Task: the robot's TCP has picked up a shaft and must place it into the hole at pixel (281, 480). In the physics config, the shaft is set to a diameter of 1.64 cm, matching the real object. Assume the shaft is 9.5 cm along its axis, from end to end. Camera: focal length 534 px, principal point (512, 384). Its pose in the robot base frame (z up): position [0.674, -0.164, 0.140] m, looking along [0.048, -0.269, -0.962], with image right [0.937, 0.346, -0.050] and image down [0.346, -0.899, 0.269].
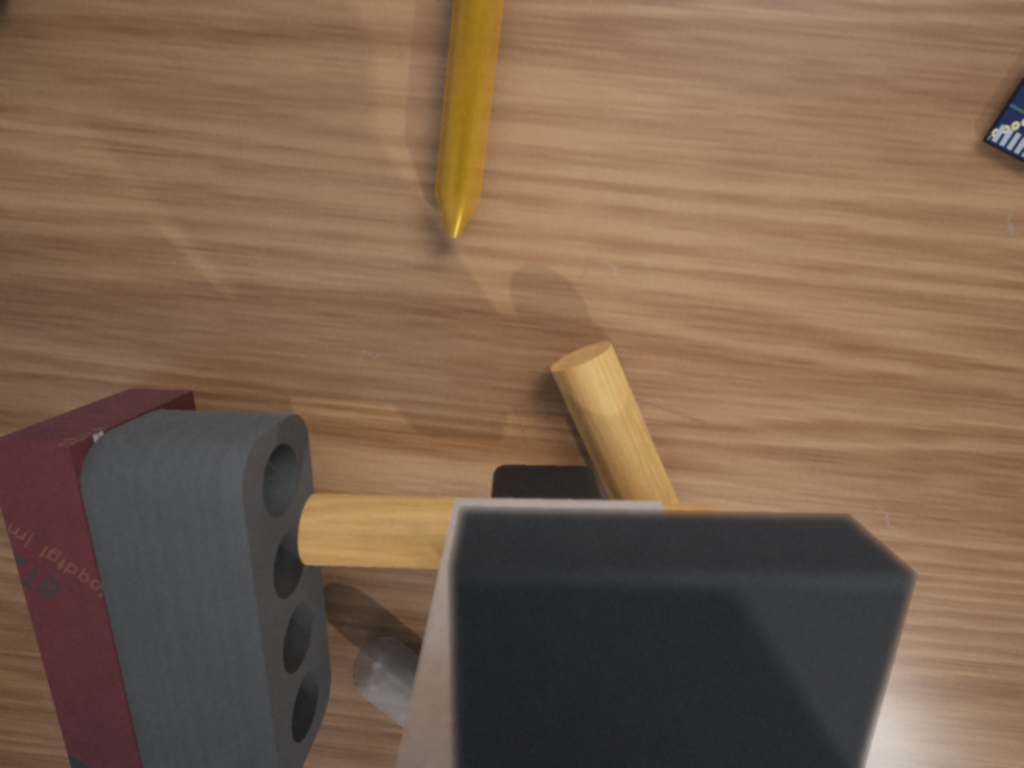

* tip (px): (312, 528)
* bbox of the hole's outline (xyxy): [262, 443, 297, 517]
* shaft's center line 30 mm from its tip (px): (438, 532)
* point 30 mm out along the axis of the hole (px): (403, 484)
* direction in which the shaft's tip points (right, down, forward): [-1.00, -0.03, 0.01]
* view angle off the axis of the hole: 65°
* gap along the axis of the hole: 9 mm
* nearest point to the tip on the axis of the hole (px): (318, 481)
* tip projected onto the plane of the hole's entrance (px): (274, 527)
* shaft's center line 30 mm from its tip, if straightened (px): (437, 533)
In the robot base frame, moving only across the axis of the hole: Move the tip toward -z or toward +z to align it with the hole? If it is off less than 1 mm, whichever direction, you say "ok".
-z
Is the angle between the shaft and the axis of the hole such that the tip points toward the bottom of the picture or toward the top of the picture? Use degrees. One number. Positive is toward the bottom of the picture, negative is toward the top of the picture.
1
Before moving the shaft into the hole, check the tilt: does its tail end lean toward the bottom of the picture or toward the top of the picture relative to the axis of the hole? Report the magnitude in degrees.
up, 1°
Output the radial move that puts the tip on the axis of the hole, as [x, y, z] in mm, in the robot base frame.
[-3.2, 9.1, -5.5]
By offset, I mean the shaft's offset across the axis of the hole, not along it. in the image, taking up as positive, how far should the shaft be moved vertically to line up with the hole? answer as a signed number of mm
+11 mm
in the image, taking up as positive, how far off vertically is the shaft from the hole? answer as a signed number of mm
-11 mm
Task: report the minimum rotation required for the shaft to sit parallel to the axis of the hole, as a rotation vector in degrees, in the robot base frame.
[1, -2, 0]
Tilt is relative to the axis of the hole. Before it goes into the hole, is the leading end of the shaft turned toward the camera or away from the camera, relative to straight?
toward
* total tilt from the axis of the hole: 2°
